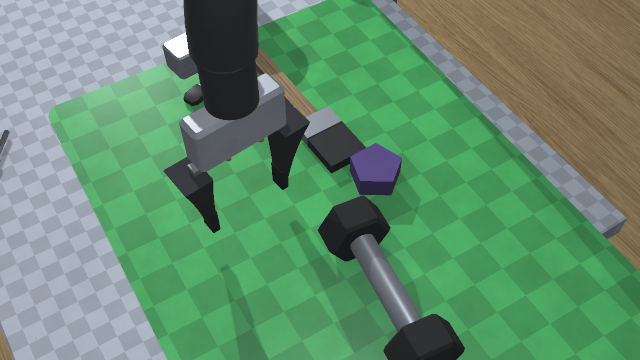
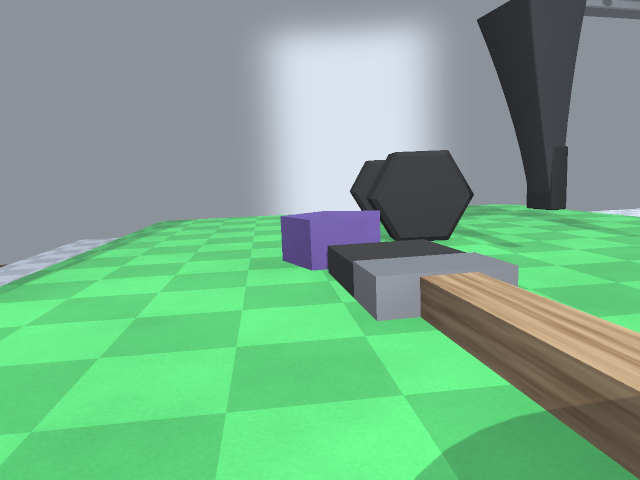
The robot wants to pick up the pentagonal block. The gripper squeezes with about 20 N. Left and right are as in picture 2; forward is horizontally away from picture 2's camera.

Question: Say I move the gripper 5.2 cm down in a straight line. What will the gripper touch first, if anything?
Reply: The table
